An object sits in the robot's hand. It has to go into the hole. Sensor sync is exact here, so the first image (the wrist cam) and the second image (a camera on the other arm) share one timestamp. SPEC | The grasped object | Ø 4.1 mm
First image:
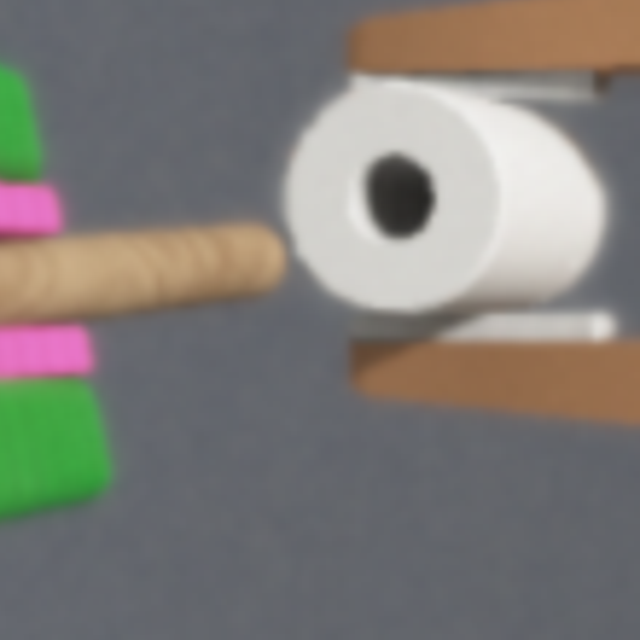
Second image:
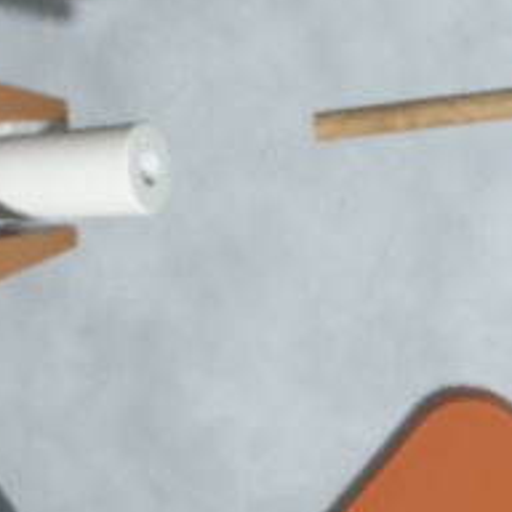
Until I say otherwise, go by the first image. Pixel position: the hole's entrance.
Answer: (392, 198)
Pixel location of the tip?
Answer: (249, 260)
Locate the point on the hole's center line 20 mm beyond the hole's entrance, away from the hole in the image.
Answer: (299, 188)
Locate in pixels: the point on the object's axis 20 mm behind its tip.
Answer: (120, 274)
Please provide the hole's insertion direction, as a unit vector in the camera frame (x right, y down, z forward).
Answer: [0.25, 0.00, 0.97]
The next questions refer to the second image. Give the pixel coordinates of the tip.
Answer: (317, 127)
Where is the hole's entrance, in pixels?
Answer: (150, 167)
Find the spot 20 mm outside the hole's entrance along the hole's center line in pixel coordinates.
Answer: (271, 159)
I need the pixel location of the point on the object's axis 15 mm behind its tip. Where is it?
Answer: (420, 114)
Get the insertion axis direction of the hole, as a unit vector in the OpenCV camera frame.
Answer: [-0.81, 0.04, 0.58]
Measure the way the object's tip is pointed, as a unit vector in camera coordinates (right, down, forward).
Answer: [-0.82, 0.08, 0.57]
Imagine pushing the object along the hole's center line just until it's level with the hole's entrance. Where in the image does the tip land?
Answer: (150, 141)
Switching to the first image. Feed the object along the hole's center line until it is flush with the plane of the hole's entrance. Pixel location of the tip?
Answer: (382, 265)
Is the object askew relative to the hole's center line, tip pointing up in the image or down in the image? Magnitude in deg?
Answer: 2° up
